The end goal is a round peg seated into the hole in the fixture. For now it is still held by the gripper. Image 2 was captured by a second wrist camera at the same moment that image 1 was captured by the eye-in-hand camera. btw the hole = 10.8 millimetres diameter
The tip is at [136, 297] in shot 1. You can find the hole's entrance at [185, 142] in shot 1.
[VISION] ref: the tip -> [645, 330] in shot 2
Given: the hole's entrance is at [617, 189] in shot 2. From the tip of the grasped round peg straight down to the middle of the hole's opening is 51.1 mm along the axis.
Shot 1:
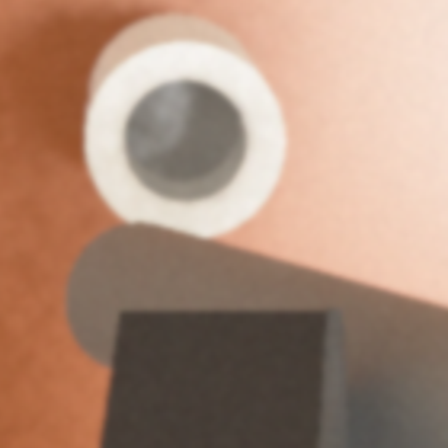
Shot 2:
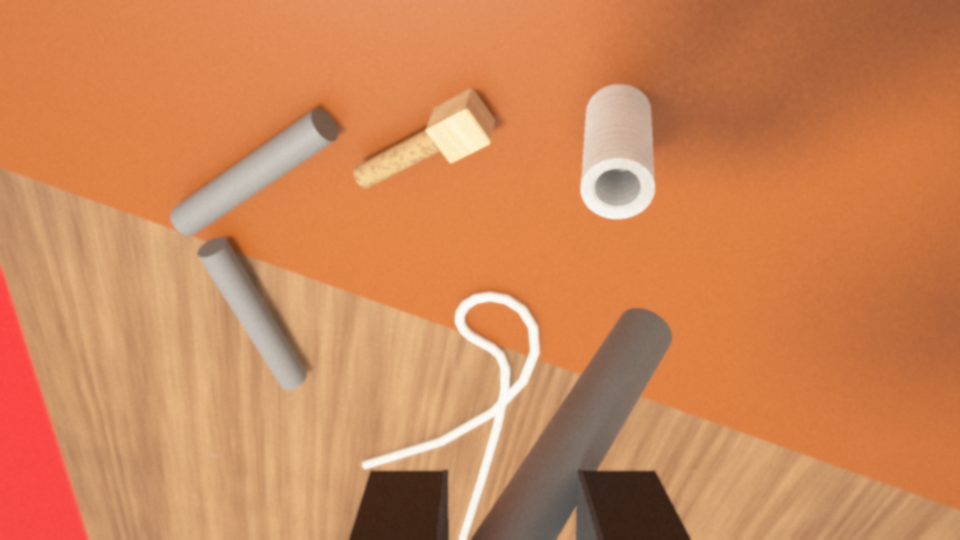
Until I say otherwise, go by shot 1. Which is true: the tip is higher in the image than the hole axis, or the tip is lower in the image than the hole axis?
Lower
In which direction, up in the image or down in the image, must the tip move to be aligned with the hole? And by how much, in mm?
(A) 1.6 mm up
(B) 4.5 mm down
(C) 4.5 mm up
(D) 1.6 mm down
C
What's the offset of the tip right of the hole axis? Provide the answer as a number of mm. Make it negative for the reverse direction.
-4.8
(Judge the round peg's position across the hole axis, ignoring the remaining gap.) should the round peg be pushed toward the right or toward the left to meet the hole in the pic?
toward the right
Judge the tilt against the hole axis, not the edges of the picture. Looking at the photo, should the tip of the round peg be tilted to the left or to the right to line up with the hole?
To the right.
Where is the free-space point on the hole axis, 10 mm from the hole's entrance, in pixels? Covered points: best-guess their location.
[189, 156]
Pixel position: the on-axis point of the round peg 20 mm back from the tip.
[270, 344]
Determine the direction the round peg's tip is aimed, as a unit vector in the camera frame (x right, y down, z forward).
[-0.52, -0.16, 0.84]
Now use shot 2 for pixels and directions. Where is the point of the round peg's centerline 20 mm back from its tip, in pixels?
[599, 403]
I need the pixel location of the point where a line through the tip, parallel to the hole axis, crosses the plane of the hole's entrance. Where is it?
[640, 174]
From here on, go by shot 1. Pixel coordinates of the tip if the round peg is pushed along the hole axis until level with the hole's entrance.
[130, 194]
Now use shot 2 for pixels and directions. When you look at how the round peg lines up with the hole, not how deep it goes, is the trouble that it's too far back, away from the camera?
No
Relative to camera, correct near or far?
Far
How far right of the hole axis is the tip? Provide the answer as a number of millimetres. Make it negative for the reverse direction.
5.4
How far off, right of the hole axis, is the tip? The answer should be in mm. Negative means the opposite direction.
5.4
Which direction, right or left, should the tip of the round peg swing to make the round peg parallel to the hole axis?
Left
